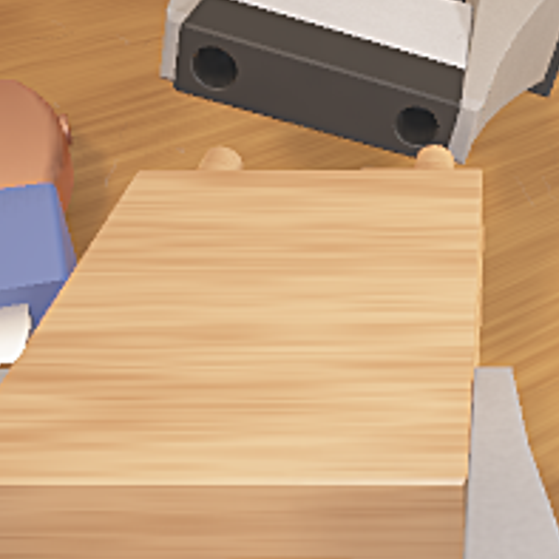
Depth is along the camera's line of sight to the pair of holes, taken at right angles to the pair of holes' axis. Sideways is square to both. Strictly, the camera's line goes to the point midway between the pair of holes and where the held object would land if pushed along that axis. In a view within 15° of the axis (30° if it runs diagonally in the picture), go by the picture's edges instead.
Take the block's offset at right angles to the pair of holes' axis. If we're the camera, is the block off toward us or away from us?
away from us
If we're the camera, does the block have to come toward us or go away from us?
toward us
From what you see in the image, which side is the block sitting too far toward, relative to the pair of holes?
The right
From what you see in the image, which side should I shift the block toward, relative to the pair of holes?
The left
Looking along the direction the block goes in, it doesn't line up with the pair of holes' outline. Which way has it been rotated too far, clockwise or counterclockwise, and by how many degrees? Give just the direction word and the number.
counterclockwise 18
